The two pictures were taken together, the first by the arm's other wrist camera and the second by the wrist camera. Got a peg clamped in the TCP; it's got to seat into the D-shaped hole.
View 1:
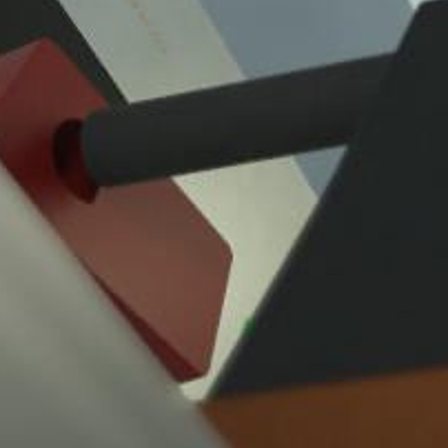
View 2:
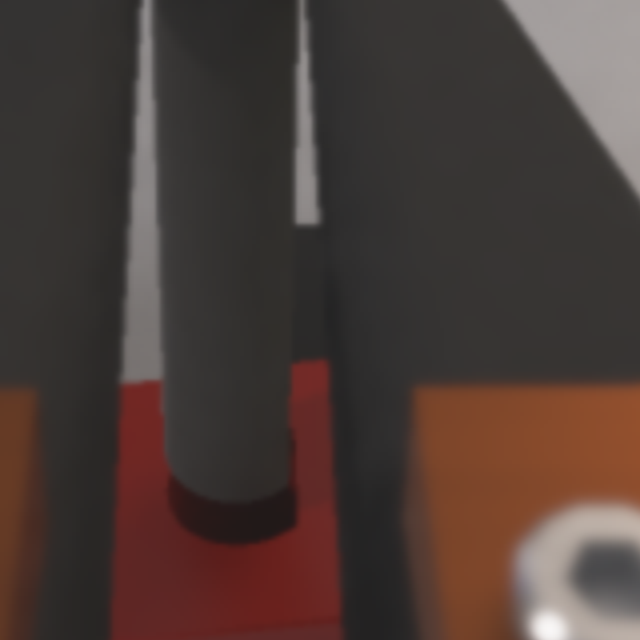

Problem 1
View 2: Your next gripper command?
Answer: Tilt the peg's rear end 8 degrees left and 6 degrees to the far side, pivoting on its leading end. Roll it 11 degrees clockwise, as seen from its rear end. Move the peg 0.7 mm to the near side. Then guide it straight in.
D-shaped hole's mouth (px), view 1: (85, 161)
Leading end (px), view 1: (106, 148)
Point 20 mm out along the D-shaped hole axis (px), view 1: (203, 116)
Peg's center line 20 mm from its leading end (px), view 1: (232, 124)
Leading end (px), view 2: (235, 443)
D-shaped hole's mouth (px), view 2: (246, 480)
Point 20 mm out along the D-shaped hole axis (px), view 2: (209, 294)
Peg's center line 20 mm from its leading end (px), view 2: (235, 265)
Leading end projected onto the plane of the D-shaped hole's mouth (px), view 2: (241, 475)
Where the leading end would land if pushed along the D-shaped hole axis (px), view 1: (85, 156)
